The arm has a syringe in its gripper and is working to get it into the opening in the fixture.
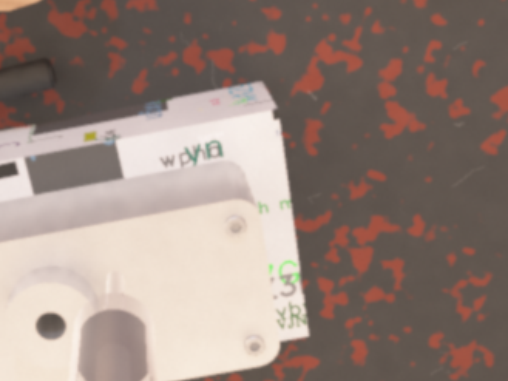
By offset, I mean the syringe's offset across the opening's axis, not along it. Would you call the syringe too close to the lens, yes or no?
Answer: Yes
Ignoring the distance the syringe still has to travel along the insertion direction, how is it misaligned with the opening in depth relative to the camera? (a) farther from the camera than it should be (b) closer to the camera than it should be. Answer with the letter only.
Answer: b
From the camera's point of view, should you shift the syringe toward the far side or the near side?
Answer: The far side
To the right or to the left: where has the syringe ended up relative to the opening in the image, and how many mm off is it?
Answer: To the right, 12 mm
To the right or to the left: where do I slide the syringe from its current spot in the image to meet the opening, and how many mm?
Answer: To the left, 12 mm
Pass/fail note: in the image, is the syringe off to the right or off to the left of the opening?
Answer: Off to the right
